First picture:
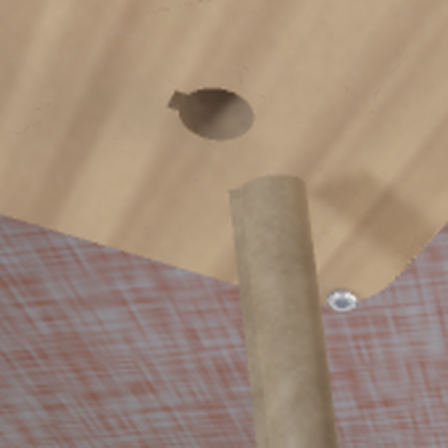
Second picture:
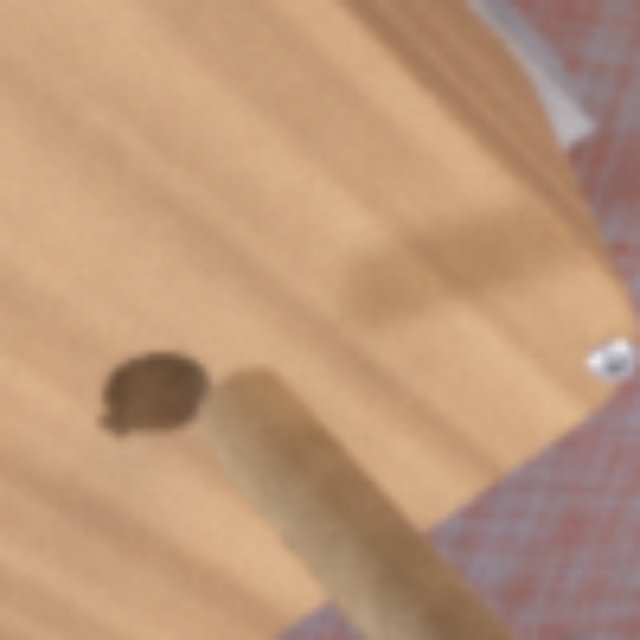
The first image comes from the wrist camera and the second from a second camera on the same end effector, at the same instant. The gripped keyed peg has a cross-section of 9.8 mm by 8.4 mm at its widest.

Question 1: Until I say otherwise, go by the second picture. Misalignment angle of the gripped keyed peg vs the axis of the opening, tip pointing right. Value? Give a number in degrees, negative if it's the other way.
-20.7

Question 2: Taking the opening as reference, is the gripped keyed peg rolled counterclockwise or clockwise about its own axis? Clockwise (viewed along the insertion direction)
counterclockwise

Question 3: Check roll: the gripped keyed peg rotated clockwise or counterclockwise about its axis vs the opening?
counterclockwise

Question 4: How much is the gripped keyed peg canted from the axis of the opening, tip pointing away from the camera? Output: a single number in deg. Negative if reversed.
-2.7

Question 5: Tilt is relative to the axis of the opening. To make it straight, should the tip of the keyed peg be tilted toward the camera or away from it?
The tip should be tilted 2.7° away from the camera.

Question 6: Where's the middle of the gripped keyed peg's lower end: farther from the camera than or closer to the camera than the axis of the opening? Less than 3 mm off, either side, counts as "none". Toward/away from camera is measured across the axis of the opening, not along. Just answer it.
closer

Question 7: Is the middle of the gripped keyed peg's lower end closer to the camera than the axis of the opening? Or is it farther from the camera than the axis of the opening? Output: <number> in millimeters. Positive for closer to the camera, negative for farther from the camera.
4.8

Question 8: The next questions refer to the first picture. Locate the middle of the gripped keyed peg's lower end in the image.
[272, 187]

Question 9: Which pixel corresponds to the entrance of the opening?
[216, 114]

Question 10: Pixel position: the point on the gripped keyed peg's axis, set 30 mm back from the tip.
[300, 415]

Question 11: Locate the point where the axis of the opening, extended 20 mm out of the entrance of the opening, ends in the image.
[204, 236]

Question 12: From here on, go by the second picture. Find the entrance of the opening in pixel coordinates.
[158, 393]

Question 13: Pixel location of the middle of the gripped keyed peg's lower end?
[241, 406]

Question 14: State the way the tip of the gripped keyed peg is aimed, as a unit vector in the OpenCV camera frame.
[-0.64, -0.59, 0.49]

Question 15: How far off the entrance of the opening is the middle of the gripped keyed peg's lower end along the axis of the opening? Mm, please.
9.1 mm

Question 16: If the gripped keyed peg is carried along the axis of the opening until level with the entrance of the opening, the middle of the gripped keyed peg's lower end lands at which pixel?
[226, 339]

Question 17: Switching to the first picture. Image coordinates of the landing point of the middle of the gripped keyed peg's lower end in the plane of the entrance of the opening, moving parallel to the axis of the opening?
[276, 134]

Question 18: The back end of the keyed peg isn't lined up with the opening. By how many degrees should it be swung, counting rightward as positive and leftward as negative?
-10.1°
